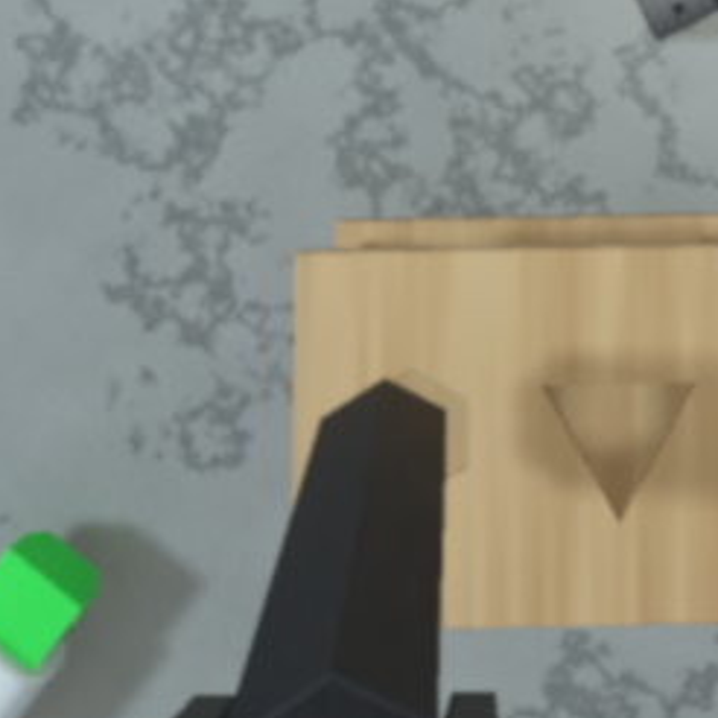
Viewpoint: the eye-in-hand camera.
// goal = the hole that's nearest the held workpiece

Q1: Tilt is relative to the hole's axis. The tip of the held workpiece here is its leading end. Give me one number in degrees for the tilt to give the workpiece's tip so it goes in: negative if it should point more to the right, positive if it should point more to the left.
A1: -10°
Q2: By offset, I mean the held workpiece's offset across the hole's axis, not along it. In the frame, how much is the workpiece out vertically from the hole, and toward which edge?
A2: 3.6 mm, toward the top edge
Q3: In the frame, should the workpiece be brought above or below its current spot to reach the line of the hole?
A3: Below
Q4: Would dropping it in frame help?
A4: Yes
